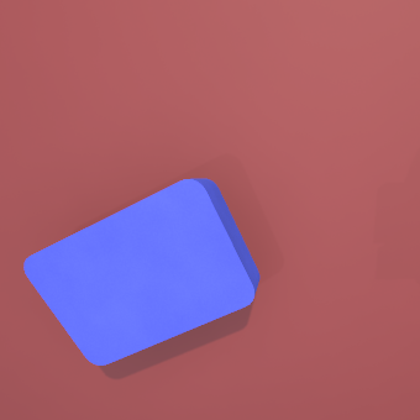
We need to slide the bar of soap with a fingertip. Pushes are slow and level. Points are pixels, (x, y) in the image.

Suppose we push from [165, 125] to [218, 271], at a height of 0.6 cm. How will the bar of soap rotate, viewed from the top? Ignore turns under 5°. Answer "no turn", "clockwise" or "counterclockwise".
clockwise
